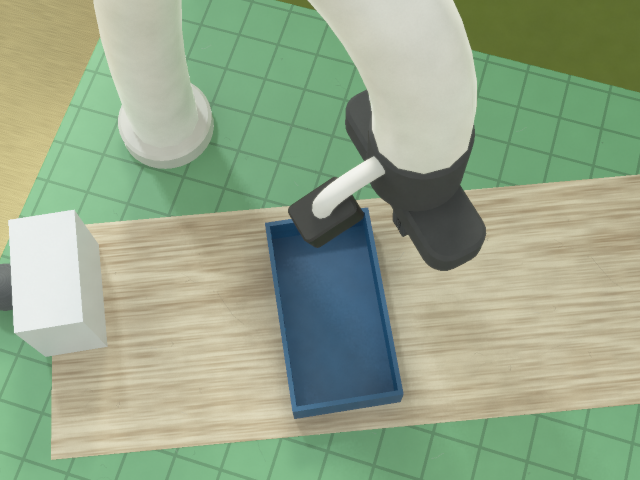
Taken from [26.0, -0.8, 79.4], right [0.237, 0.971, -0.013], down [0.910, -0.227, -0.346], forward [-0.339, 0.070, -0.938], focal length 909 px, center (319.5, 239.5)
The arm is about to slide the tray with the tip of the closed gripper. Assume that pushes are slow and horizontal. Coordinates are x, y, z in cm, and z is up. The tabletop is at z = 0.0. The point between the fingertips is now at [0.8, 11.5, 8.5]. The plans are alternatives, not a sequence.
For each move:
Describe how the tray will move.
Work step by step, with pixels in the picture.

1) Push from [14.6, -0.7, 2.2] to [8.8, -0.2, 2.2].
Center of mass: [331, 313]
Path: [300, 434] to [290, 367]
Looking along the push, its line passes 4.3 cm left of the center of mass.
Pushing on the left turns it clockwise.
Answer: It slides, and turns clockwise by about 15° (seen from above).

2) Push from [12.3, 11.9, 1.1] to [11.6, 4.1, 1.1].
Center of mass: [331, 313]
Path: [436, 374] to [346, 389]
Looking along the push, its line passes 6.9 cm left of the center of mass.
Pushing on the left turns it clockwise.
Answer: It slides, and turns clockwise by about 25° (seen from above).

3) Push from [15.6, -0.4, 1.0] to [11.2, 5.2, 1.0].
Center of mass: [331, 313]
Path: [307, 446] to [357, 381]
Looking along the push, its line passes 5.5 cm right of the center of mass.
Pushing on the right turns it counterclockwise.
Answer: It slides, and turns counterclockwise by about 15° (seen from above).

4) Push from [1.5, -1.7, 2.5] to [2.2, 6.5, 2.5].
Center of mass: [331, 313]
Path: [255, 290] to [346, 276]
Looking along the push, its line passes 2.8 cm left of the center of mass.
Pushing on the left turns it clockwise.
Answer: It slides, and turns clockwise by about 30° (seen from above).

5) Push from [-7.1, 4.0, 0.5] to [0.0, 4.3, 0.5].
Center of mass: [331, 313]
Path: [296, 198] to [317, 266]
The line of the push goes through the center of mass.
That leaves almost no lever to turn it.
Answer: It slides along with almost no turn.

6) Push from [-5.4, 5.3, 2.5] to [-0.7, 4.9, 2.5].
Center of mass: [331, 313]
Path: [314, 203] to [322, 251]
The line of the push goes through the center of mass.
That leaves almost no lever to turn it.
Answer: It slides along with almost no turn.
